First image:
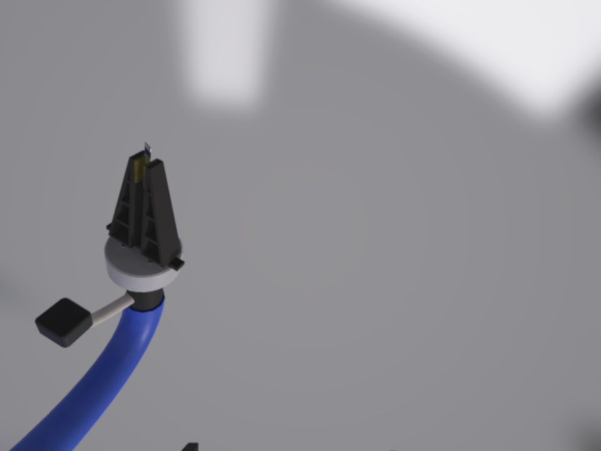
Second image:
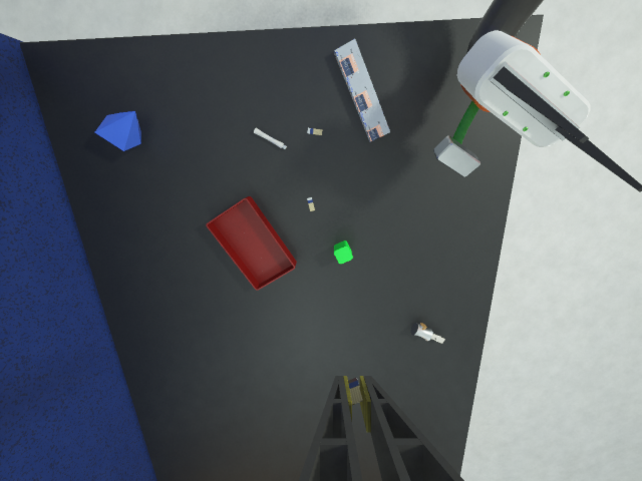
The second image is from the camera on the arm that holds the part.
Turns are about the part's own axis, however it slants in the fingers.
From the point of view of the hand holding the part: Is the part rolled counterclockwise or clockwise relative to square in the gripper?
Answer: Counterclockwise
